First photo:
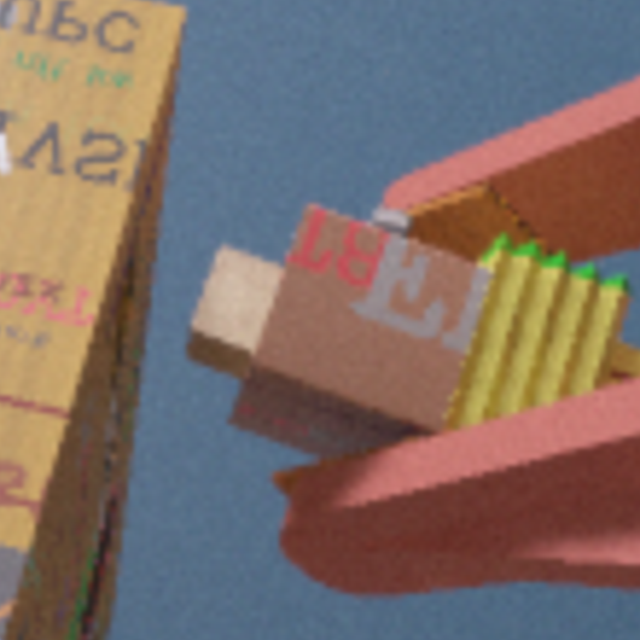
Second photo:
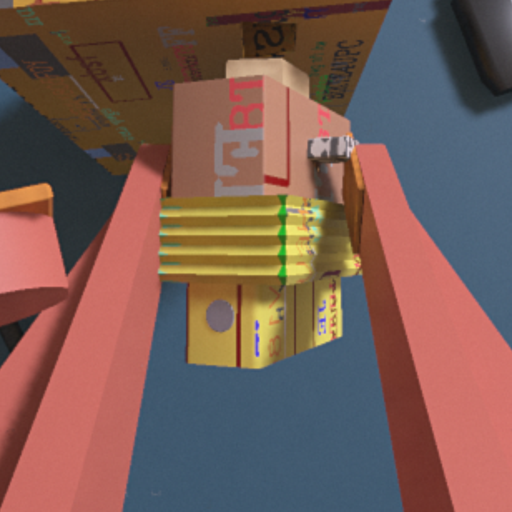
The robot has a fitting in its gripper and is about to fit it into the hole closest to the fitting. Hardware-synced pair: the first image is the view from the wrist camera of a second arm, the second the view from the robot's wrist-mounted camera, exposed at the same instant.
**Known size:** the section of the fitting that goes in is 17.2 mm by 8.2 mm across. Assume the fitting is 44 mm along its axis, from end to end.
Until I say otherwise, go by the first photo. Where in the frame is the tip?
[202, 301]
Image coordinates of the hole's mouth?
[124, 316]
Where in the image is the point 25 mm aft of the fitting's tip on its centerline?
[466, 398]
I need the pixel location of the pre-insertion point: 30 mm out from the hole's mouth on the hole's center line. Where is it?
[443, 387]
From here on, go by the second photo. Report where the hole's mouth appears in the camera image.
[269, 40]
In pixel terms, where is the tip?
[272, 69]
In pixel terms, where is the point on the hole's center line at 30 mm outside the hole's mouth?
[288, 215]
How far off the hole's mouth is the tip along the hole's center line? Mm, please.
7.0 mm
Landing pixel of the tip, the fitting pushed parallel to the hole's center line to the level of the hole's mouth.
[268, 28]
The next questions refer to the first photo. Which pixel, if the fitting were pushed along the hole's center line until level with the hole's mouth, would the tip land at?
[127, 284]
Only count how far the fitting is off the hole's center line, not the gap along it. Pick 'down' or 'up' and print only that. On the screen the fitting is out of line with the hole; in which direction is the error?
up
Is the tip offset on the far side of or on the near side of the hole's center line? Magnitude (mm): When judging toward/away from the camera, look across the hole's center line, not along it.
near side, 4.5 mm
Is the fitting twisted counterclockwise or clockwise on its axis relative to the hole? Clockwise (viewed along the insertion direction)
counterclockwise
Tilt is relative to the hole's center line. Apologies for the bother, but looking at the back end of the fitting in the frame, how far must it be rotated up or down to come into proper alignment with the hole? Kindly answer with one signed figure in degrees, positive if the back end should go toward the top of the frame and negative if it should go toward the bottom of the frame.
+8°
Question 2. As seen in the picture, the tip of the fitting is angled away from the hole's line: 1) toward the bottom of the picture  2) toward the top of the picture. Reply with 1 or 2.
2
